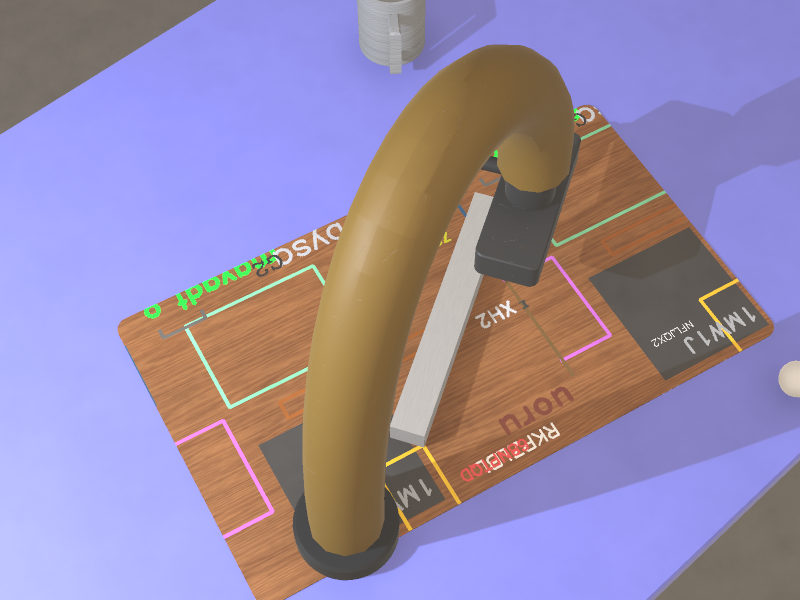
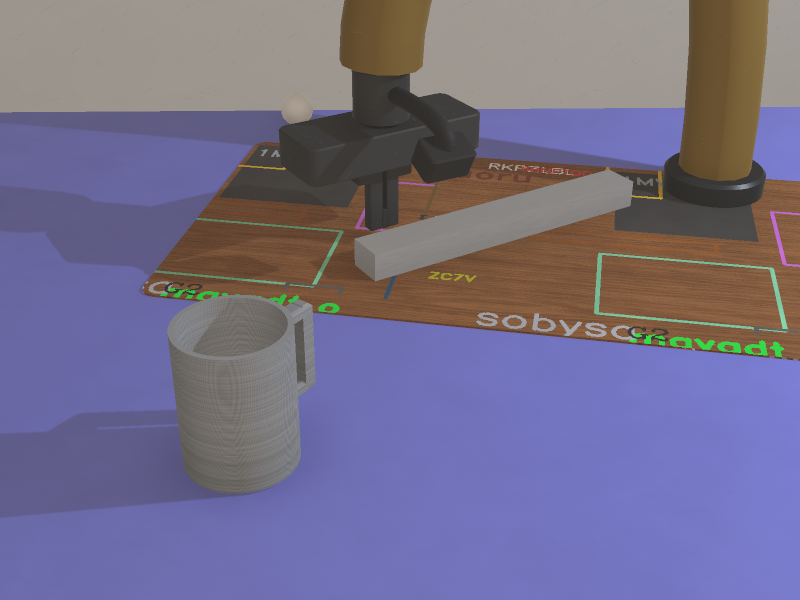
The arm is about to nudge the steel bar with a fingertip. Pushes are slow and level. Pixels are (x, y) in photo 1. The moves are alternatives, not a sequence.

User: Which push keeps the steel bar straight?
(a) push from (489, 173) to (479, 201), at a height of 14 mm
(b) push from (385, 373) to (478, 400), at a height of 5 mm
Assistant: (a)

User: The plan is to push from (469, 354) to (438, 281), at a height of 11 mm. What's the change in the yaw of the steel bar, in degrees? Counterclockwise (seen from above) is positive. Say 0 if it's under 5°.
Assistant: 0

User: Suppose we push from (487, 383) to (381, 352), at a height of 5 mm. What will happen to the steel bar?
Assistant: It slides, and turns clockwise by about 30° (seen from above).
